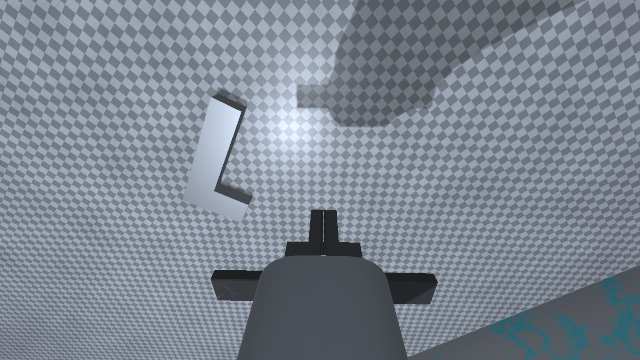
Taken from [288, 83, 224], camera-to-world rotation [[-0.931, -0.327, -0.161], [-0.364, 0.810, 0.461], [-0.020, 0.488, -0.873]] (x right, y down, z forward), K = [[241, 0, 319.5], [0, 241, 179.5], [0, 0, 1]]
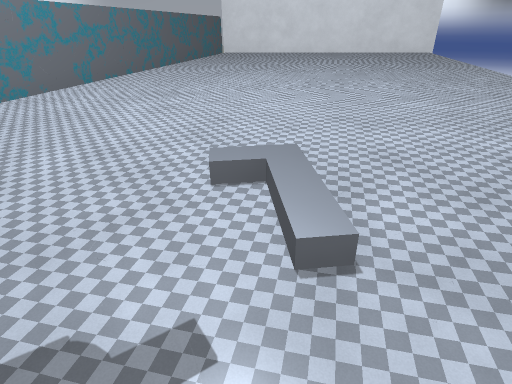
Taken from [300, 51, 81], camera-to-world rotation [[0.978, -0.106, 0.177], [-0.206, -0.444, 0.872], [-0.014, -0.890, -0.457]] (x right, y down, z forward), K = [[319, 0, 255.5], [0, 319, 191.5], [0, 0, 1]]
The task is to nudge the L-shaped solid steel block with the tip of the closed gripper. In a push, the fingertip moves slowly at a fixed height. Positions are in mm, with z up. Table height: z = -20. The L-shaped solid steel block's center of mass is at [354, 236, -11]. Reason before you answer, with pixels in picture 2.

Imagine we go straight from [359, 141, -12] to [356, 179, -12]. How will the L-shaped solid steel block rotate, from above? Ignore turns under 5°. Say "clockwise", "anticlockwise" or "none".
Center of mass: [279, 182]
Path: [353, 281] to [314, 231]
Looking along the push, its line passes 2 mm left of the center of mass.
That leaves almost no lever to turn it.
Answer: none
